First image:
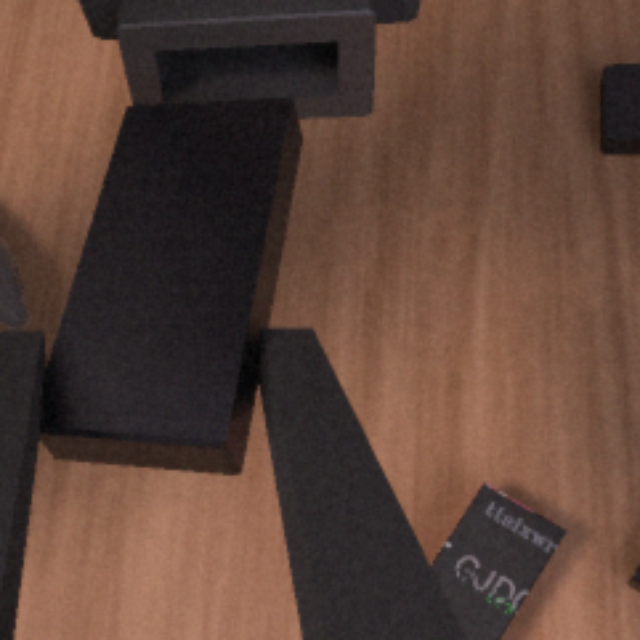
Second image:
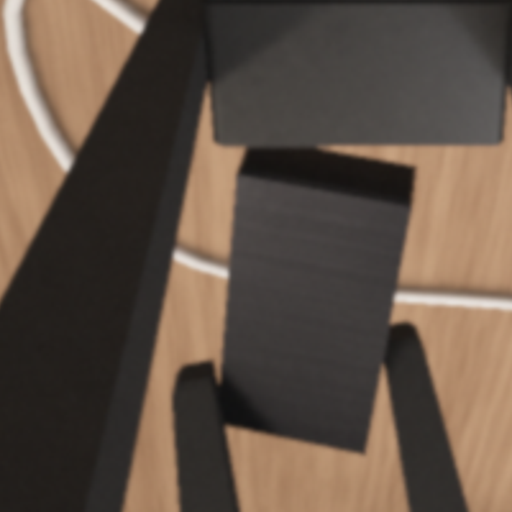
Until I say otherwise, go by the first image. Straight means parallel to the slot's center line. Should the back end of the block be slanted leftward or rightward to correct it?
It should be slanted rightward.

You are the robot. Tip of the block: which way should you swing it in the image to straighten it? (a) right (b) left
b

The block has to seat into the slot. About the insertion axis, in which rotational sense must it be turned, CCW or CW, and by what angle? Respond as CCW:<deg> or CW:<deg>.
CW:7.7

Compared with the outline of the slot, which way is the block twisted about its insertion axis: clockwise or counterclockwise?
It's twisted counterclockwise.

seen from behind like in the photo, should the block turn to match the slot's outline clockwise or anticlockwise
clockwise

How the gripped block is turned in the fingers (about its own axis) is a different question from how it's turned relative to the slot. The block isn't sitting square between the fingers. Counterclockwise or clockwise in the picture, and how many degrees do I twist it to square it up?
Clockwise, 16.3°

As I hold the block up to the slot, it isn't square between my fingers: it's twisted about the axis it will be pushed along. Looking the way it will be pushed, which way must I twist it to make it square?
Clockwise

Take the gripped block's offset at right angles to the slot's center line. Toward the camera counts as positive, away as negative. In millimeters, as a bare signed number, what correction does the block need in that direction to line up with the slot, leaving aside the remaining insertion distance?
-1.1

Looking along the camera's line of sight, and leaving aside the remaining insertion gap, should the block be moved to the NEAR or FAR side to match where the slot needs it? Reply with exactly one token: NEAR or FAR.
FAR

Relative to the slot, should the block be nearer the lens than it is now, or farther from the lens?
Farther

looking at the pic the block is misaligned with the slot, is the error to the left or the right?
to the left

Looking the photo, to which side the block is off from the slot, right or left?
Left

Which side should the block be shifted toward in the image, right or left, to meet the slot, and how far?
Right, 4.3 mm
